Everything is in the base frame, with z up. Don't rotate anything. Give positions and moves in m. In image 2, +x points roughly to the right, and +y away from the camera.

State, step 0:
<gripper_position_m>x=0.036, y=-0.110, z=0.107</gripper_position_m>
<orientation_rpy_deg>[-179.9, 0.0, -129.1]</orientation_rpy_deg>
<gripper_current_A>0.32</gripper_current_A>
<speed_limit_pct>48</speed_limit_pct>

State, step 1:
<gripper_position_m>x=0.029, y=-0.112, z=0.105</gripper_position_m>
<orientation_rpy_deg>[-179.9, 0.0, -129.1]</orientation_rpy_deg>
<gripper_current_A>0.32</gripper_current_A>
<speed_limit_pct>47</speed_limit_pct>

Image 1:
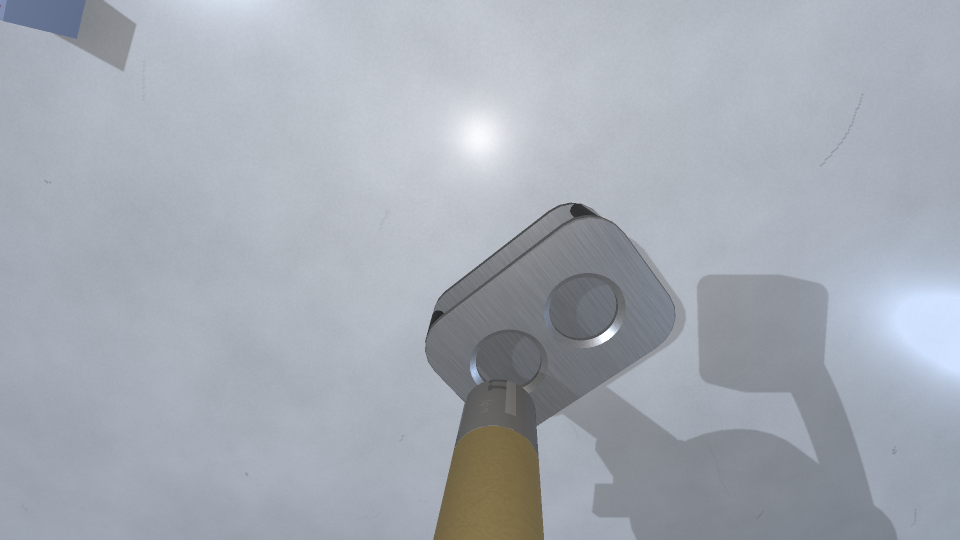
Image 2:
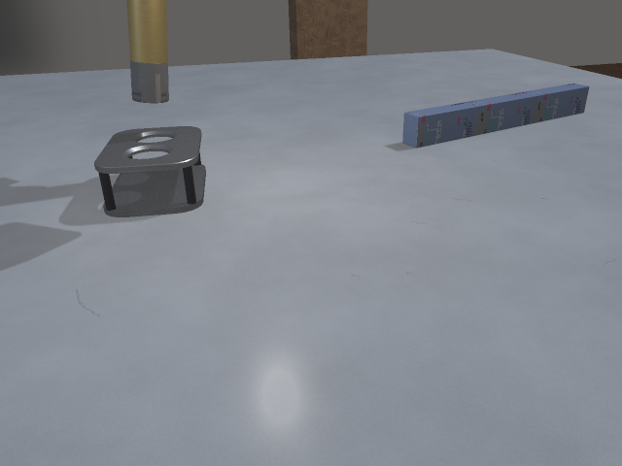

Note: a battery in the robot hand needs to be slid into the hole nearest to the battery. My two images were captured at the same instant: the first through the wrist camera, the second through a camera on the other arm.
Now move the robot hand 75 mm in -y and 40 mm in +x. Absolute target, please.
x=0.069, y=-0.187, z=0.105

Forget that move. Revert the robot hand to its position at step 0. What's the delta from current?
x=0.007, y=0.002, z=0.002

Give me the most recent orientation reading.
[-179.9, 0.0, -129.1]
